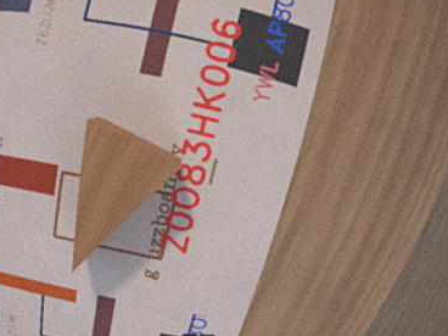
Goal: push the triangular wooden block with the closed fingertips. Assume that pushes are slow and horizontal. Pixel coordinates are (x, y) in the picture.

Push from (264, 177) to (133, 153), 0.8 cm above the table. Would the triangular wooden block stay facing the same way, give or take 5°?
No
